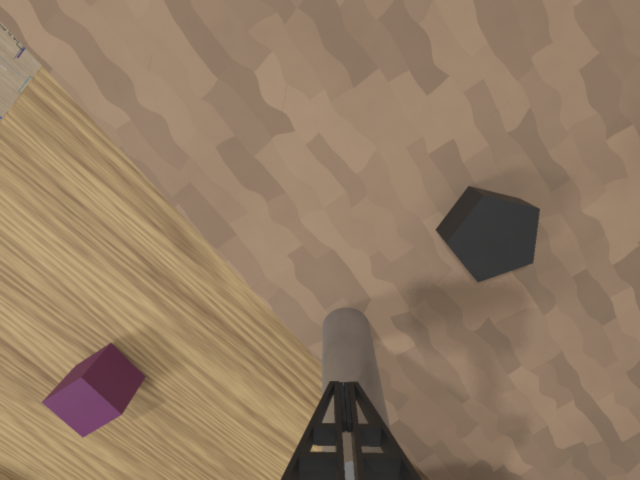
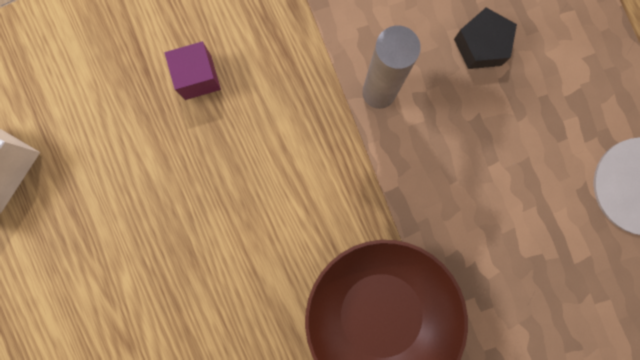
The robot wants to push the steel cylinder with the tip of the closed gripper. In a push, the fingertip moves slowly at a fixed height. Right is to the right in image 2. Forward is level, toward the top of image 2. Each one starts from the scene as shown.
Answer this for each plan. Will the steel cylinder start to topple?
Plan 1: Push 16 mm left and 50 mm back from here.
Yes.
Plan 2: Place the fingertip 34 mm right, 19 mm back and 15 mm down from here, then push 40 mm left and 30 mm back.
Yes.
